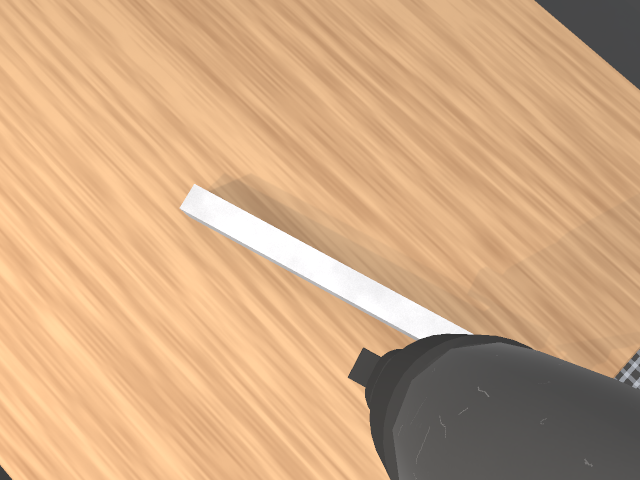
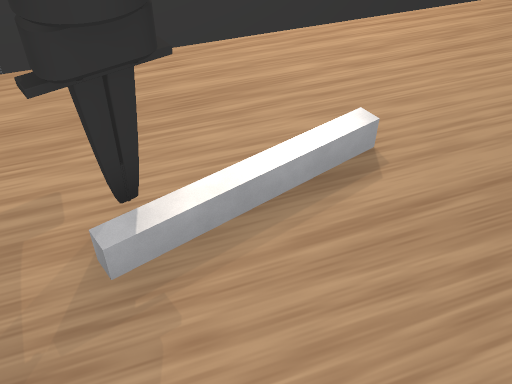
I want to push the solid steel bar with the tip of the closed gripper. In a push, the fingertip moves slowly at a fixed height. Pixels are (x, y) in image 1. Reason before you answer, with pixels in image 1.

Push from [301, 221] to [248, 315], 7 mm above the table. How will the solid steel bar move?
Center of mass: [330, 276]
Looking along the push, its line passes 40 mm right of the center of mass.
Pushing on the right turns it counterclockwise.
Answer: It slides, and turns counterclockwise by about 30° (seen from above).
